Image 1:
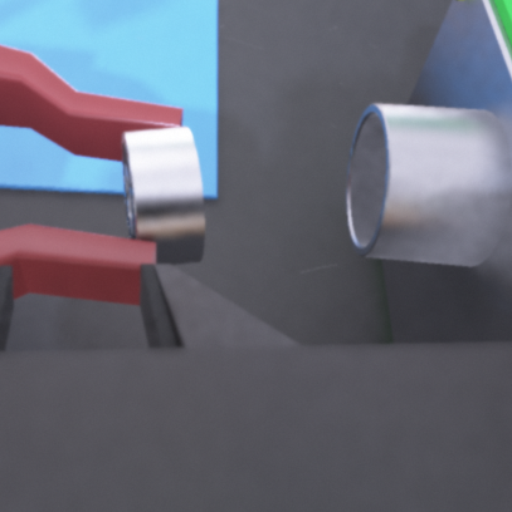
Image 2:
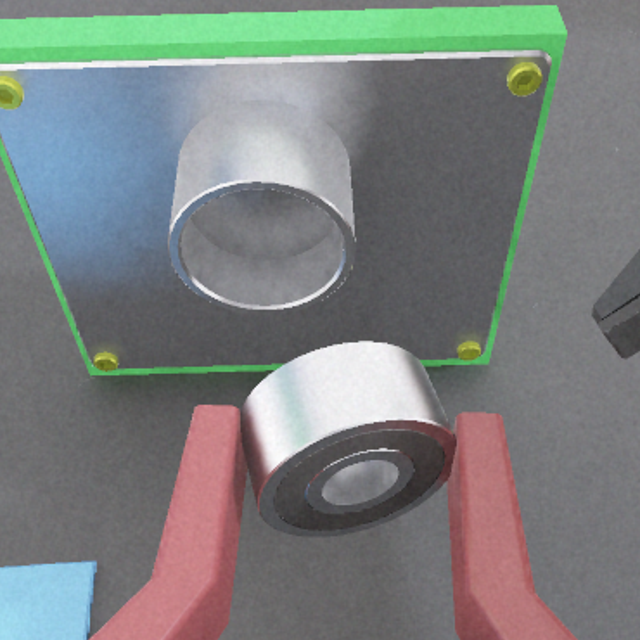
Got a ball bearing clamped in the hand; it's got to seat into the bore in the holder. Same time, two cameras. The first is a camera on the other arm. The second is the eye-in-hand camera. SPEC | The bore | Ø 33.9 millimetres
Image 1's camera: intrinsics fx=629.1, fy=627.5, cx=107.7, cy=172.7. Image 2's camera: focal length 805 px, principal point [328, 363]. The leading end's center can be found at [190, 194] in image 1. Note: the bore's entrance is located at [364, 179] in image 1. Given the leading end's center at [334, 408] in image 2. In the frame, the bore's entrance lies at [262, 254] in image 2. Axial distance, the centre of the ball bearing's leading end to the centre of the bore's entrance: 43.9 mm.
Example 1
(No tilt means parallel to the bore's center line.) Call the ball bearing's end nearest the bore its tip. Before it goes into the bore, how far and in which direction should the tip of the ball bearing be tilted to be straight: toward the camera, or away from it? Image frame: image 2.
2° toward the camera
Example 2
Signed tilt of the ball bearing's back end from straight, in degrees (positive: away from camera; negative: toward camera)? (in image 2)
-2°
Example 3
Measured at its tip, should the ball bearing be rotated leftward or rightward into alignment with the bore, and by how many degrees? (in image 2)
Rightward, 14°
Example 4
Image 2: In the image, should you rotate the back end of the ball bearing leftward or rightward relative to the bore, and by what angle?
Leftward, 14°
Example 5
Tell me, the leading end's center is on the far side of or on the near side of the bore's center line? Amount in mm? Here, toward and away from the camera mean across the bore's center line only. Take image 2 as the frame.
Near side, 6 mm
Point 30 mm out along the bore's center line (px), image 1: [246, 170]
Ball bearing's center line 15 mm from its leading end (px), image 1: [129, 200]
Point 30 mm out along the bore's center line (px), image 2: [259, 367]
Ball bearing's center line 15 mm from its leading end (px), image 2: [360, 482]
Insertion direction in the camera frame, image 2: [-0.03, -0.79, 0.61]
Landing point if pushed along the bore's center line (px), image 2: [327, 231]
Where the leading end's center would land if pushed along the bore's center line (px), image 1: [377, 209]
